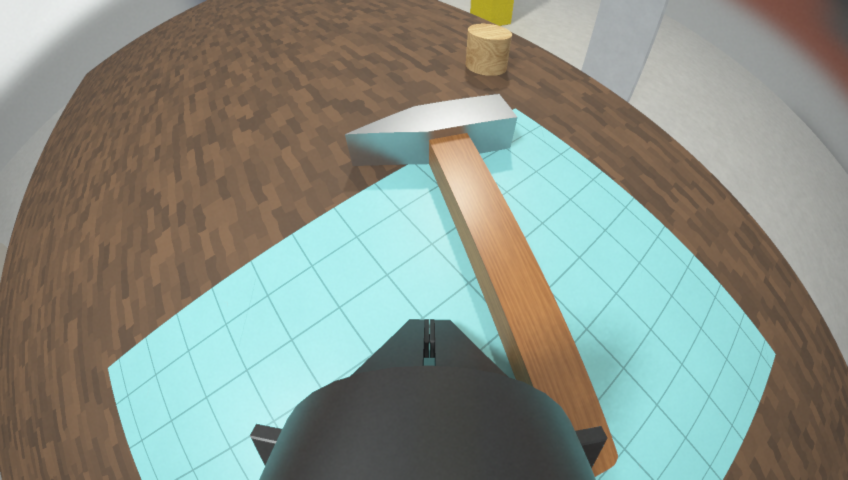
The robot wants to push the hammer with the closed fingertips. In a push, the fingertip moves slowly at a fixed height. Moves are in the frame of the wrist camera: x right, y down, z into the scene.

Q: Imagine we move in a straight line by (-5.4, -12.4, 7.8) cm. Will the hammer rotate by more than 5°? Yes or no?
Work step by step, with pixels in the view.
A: The push goes from (429, 326) to (353, 125).
In the view, it goes mostly up.
The center of mass is at (451, 142).
The push's line passes left of the center of mass.
Pushing up, left of the center of mass, turns it clockwise.
Answer: Yes
